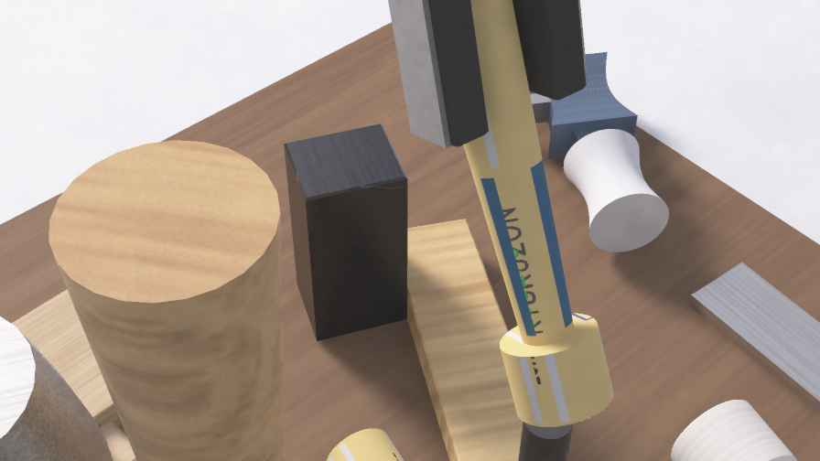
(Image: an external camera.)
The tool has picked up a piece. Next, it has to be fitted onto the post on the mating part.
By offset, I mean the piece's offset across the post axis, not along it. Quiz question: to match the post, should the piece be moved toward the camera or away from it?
Away from it

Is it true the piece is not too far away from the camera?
Yes

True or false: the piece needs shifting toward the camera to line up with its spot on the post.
False

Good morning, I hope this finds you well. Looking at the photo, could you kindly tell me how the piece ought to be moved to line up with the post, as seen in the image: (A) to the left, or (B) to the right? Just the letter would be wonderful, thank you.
A

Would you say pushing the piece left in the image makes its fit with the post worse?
No

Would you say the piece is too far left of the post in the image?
No

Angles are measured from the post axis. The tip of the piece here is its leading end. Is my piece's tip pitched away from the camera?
No.

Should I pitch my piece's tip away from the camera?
Yes.

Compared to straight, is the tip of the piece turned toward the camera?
Yes

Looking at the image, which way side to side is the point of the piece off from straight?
Right

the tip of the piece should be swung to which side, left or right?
left

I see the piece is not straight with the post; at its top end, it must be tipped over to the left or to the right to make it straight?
It must be tipped to the right.
